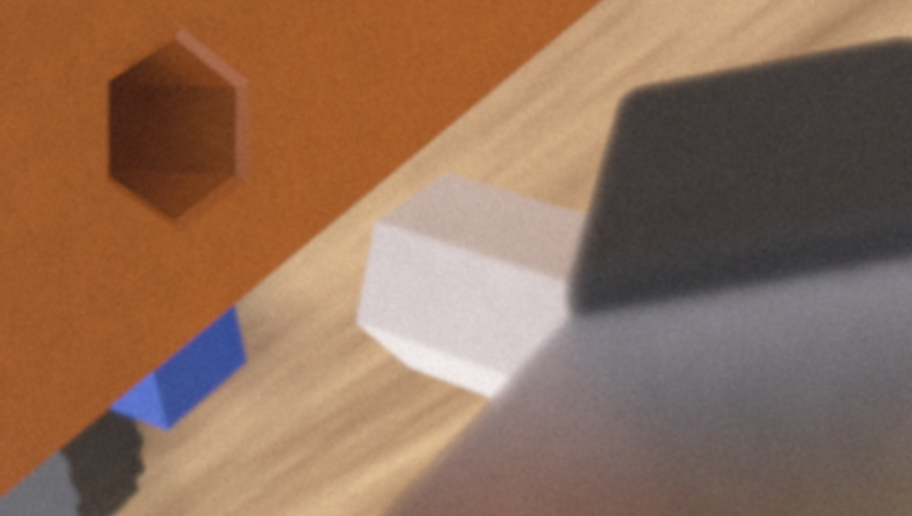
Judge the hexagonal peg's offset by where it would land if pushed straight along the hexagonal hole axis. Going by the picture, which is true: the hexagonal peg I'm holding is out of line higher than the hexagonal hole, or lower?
lower

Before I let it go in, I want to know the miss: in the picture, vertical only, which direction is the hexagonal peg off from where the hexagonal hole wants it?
Down

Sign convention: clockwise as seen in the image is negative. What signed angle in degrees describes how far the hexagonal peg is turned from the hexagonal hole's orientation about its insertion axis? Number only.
-2.2

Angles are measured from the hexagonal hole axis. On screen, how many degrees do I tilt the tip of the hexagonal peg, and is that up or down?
11.0°, down

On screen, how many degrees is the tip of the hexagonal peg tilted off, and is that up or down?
11.0°, up

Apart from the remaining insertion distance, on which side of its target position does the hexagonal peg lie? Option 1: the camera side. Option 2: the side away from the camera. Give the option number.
1

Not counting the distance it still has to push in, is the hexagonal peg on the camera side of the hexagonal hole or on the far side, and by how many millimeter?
On the camera side, 8.7 mm.

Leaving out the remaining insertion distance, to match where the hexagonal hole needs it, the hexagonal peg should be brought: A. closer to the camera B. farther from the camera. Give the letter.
B
